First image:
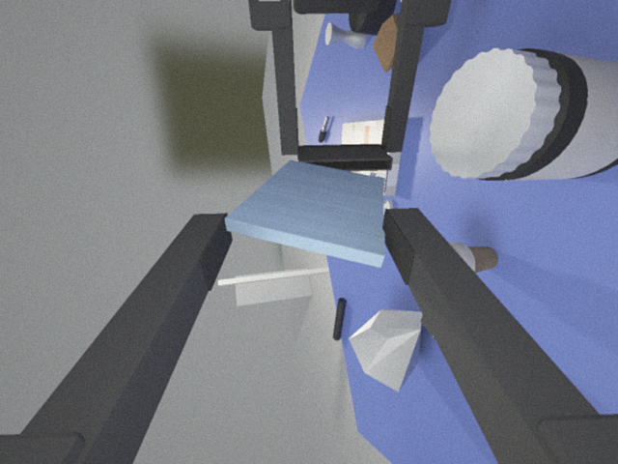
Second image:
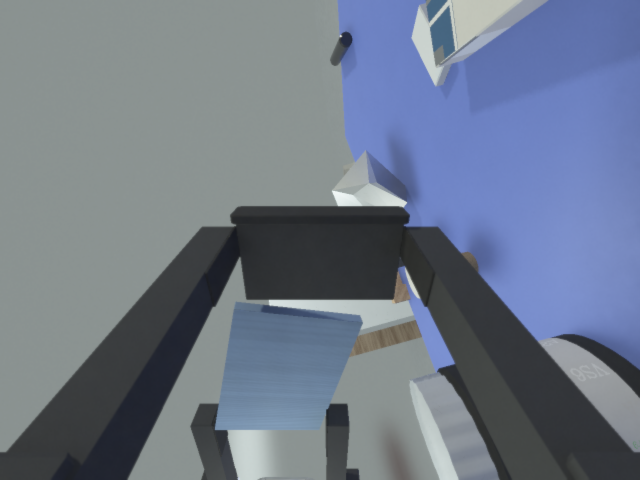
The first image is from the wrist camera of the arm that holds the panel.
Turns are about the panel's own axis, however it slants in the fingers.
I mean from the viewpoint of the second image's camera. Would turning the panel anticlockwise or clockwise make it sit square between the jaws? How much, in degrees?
8° clockwise
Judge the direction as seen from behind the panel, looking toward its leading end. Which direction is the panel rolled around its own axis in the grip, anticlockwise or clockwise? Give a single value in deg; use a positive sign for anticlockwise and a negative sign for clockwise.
-8
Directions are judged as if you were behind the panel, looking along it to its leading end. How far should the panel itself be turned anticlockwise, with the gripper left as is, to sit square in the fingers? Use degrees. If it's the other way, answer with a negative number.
8
